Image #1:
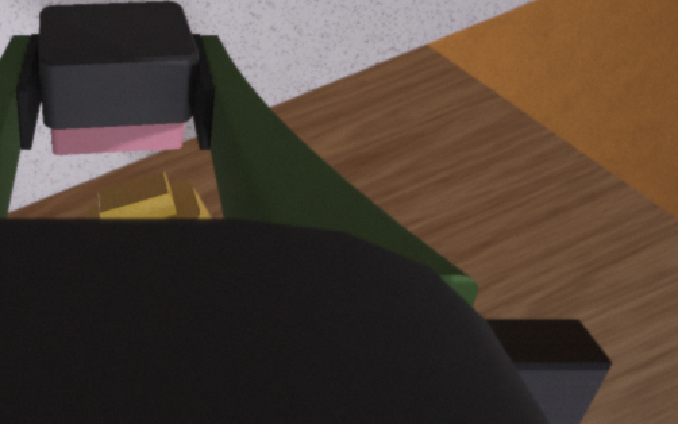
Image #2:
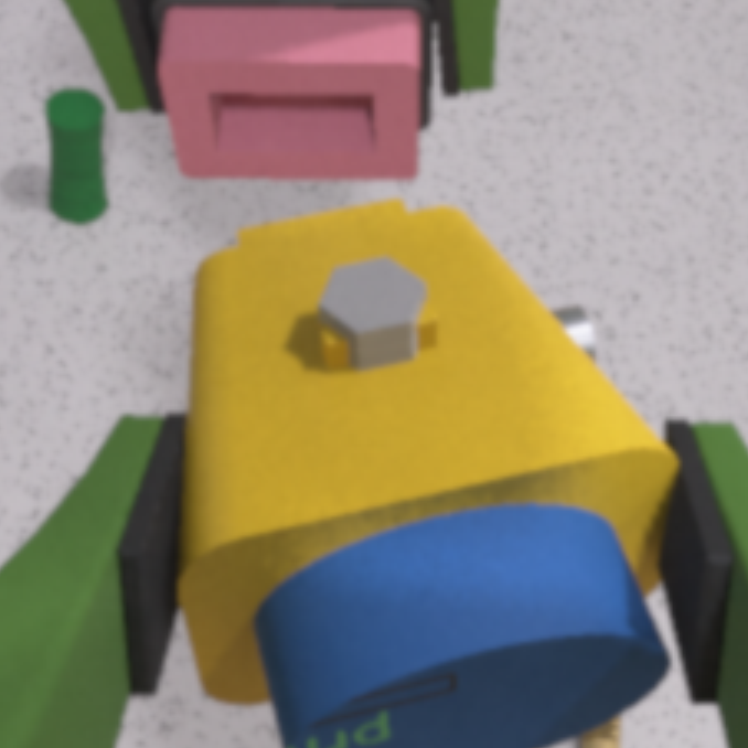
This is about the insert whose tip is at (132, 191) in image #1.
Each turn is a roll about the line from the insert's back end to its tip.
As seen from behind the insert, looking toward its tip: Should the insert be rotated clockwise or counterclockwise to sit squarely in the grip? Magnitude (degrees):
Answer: 1 degree clockwise
